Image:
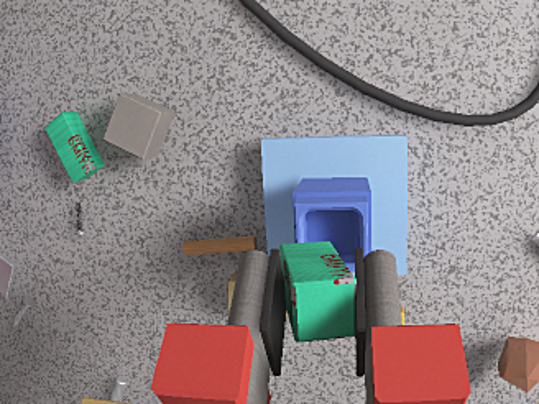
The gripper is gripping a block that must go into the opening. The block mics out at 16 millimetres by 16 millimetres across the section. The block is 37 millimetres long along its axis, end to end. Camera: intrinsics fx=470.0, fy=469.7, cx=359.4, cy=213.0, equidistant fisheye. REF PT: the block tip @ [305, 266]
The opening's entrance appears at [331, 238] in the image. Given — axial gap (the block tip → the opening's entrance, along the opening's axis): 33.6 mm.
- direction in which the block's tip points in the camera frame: [-0.24, -0.20, 0.95]
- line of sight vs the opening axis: 16°
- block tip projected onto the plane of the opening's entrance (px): [313, 237]
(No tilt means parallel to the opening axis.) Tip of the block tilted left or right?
Left
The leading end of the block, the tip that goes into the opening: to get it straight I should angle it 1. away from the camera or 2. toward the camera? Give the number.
2
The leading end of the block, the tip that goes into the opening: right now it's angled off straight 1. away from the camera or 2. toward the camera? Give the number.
1
